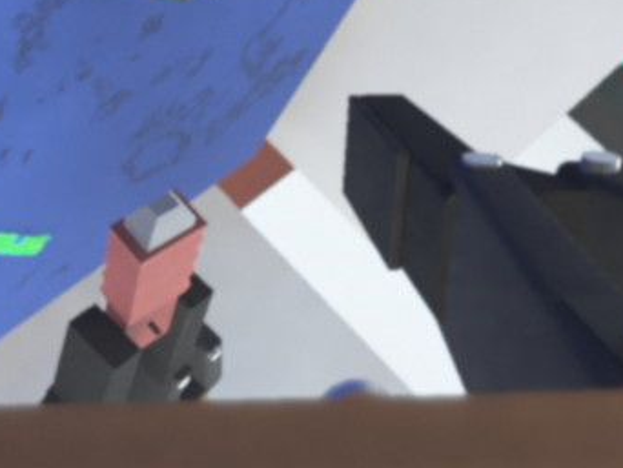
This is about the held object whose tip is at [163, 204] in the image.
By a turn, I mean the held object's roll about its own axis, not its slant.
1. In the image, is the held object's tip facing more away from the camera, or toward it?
Toward
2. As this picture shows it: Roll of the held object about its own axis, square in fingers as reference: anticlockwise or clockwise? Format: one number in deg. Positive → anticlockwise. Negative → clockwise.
-6
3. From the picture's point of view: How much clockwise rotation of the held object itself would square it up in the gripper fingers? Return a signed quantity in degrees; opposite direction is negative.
-6
